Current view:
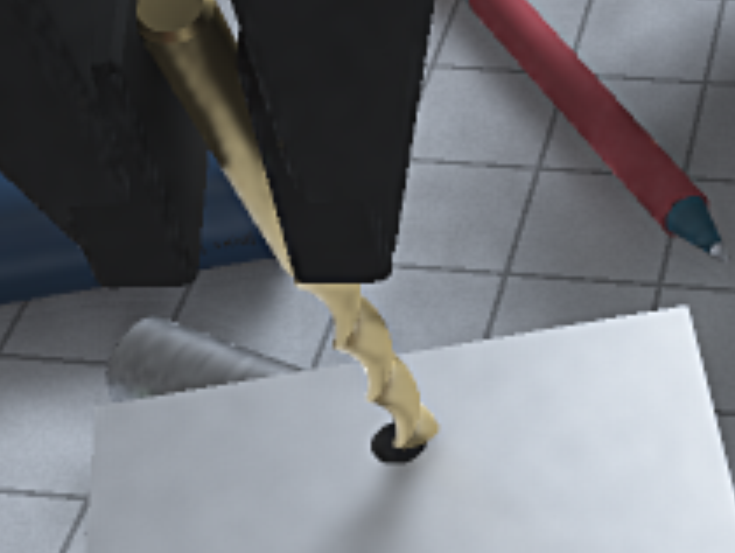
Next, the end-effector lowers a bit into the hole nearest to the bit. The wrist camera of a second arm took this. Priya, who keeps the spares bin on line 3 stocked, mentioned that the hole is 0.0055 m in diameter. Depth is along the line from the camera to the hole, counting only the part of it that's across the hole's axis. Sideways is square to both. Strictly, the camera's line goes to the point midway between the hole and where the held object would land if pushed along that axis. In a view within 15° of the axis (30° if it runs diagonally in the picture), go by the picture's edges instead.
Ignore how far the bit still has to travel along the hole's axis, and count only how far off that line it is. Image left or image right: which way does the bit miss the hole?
Image right
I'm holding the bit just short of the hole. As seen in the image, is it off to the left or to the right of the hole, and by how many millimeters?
To the right, 1.8 mm
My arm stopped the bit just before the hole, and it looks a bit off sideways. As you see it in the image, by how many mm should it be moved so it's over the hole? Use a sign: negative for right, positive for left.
+1.8 mm
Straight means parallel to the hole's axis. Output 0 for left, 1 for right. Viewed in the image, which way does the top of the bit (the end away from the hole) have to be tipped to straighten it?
1
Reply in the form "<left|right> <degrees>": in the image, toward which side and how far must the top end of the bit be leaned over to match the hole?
right 5
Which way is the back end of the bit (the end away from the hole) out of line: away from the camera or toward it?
Toward it
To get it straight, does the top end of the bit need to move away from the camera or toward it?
Away
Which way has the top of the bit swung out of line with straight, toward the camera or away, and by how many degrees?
Toward the camera, 17°
